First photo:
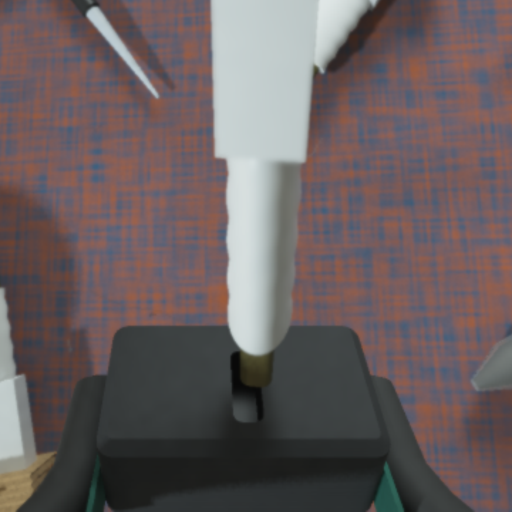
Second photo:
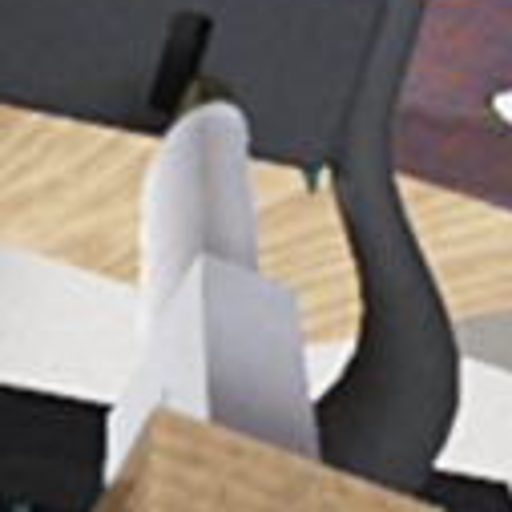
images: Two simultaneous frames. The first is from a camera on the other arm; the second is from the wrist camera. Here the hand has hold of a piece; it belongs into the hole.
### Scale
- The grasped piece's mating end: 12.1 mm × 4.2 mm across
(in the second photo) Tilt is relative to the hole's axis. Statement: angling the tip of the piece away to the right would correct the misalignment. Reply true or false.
false

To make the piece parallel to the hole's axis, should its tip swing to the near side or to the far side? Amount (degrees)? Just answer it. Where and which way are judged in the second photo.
1° to the near side

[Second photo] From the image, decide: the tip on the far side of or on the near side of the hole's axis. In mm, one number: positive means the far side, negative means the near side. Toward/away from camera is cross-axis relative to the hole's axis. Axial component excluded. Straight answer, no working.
2.0

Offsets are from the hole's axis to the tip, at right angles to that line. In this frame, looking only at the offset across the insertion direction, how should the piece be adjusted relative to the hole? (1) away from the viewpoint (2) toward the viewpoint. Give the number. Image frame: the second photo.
2

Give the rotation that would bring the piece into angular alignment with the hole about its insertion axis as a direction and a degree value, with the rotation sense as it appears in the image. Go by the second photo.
anticlockwise 10 deg
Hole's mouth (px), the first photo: (246, 384)
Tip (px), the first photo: (258, 350)
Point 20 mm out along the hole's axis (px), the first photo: (253, 287)
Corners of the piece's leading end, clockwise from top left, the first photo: (248, 318), (275, 320), (270, 388), (240, 384)
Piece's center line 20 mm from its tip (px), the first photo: (262, 239)
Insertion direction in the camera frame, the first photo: [0.00, 0.84, 0.54]
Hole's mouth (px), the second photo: (180, 63)
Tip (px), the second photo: (192, 125)
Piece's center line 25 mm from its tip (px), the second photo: (197, 269)
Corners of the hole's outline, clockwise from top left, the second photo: (175, 7), (216, 16), (185, 117), (145, 109)
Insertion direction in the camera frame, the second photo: [-0.02, -0.39, 0.92]
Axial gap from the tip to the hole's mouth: 9.7 mm
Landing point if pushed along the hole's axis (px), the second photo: (187, 79)
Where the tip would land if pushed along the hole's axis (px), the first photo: (255, 394)

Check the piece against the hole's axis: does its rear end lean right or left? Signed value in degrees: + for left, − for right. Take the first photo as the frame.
2

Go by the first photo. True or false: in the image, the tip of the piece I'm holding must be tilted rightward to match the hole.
False
